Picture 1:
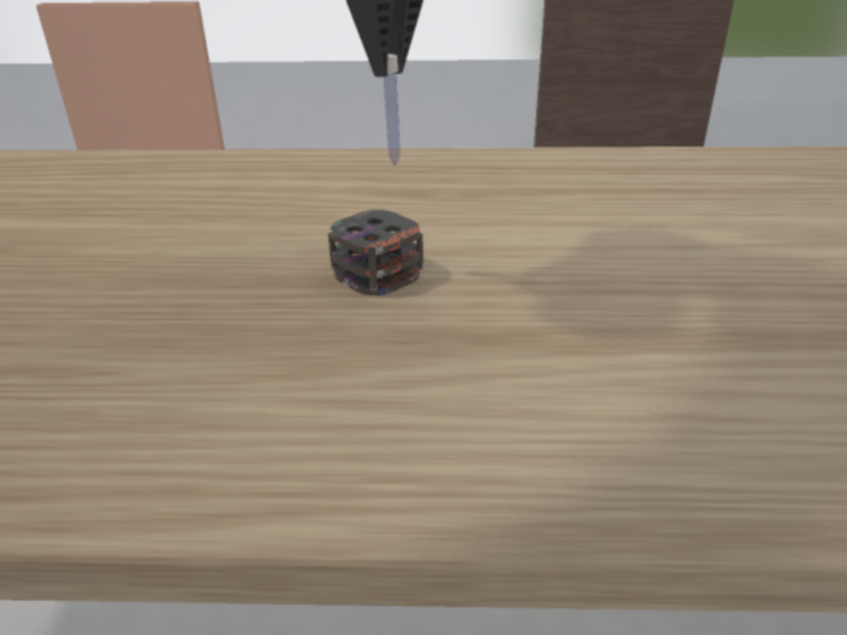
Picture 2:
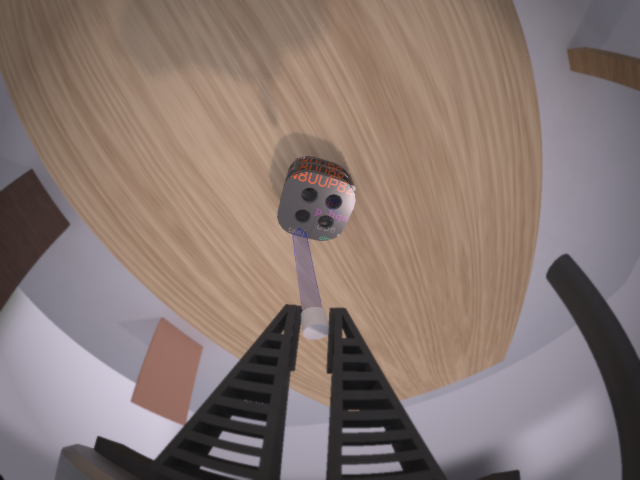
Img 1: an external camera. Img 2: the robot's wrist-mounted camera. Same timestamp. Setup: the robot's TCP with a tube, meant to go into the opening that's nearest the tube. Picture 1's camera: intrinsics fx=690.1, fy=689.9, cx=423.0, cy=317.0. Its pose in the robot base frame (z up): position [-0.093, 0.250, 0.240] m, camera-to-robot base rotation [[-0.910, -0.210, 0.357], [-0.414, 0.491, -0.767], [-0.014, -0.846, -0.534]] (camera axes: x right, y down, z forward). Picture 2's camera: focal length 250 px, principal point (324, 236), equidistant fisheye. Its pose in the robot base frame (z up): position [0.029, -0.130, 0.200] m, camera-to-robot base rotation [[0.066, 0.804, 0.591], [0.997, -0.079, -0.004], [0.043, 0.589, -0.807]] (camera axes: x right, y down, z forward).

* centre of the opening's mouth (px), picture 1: (392, 228)
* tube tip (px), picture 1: (395, 165)
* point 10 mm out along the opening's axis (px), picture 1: (391, 215)
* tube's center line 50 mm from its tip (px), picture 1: (390, 91)
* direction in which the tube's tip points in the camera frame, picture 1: [0.03, 0.77, 0.64]
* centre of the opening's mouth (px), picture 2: (309, 195)
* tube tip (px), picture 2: (298, 229)
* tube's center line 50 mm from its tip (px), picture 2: (308, 291)
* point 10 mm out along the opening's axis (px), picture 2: (309, 202)
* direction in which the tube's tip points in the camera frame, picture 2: [-0.17, -0.54, 0.83]
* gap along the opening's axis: 43.8 mm
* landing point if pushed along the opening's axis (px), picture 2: (301, 195)
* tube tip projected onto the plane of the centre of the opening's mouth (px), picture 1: (397, 225)
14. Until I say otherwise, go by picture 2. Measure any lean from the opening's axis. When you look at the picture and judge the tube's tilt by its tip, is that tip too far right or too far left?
The tip is too far left.
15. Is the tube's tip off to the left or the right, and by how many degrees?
The left, 7°
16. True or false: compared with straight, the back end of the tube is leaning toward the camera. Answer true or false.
true
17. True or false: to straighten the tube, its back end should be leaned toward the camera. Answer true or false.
false
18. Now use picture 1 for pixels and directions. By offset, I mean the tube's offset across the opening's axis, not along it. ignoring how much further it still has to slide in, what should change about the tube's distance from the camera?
make it closer
